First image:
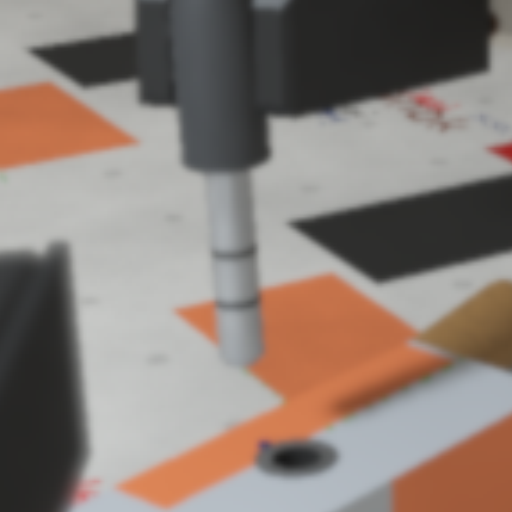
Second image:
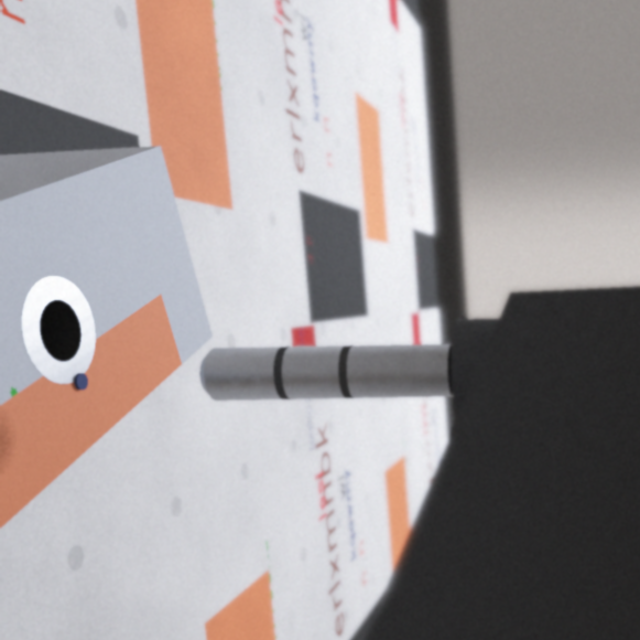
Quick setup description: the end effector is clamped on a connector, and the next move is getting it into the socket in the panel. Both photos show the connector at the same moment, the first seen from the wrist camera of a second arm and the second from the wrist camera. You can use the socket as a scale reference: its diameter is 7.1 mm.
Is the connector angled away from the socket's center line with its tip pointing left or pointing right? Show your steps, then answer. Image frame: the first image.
Tip at (242, 360)
50 mm back along its center line: (215, 18)
If it were straight, that would be at (230, 19)
The difference has a component of 14.1 px left
At about 7.57 px/mm, that's 14.1 / 7.57 = 1.9 mm
Its back end leans asin(1.9 / 50) = 2° that way, so its tip points right
Answer: Right
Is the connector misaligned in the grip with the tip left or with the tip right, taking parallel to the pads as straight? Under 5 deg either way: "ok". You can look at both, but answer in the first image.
ok
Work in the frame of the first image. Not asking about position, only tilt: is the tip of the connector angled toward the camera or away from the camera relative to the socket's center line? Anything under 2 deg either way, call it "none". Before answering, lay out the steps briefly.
If it were straight, the connector would be seen about 66° from end-on
It's seen about 67° from end-on
Its back end leans 67 - 66 = 1° away from the camera, so its tip points toward the camera
Answer: none
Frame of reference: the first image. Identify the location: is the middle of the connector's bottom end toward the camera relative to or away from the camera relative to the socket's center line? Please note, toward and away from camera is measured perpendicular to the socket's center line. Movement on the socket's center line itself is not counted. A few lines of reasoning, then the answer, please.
The first image: tip at (242, 360), socket at (296, 458)
The second image: tip at (208, 374), socket at (60, 330)
Let g be the gap along the axis, d the offset away from the first image's camera, and s the offset to the right in the first image
s ≈ -7.1 mm
In the first image it looks 14.0 mm out along the axis: 0.89 g + 0.45 d + 0.01 s = 14.0
In the second image it looks 6.0 mm across the axis (down is positive): 0.91 d - 0.42 s = 6.0
Solving: g = 14.1 mm, d = 3.3 mm
Answer: Away
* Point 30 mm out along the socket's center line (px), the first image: (290, 261)
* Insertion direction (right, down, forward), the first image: [-0.02, 0.96, 0.29]
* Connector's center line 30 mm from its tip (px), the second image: (459, 370)
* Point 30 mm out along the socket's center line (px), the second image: (322, 318)
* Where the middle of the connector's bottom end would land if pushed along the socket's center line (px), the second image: (94, 379)
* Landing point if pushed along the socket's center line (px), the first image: (245, 450)
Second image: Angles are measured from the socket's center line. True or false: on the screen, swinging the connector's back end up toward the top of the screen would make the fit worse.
False
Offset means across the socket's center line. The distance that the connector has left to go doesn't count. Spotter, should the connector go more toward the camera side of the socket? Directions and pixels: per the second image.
Yes
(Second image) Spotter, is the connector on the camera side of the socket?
No
